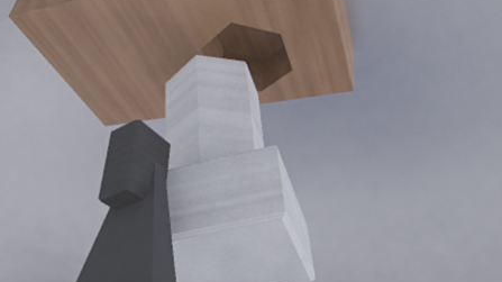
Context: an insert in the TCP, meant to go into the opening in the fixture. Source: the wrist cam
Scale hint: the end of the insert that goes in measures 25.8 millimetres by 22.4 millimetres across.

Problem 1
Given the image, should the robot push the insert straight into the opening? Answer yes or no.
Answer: No. Swing the insert's rear end 10 deg left and 3 deg away from the camera, pivoting on its tip. Twist it 3 deg counterclockwise, as seen from its rear end. Shift the insert 8.4 mm right and 1.8 mm toward the camera. Then push it straight in.
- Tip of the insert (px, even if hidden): (212, 85)
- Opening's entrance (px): (247, 59)
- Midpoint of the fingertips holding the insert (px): (212, 192)
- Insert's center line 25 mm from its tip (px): (216, 159)
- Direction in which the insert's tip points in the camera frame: [-0.07, -0.86, 0.50]
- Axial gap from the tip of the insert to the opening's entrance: 10.2 mm
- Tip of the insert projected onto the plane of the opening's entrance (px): (217, 59)
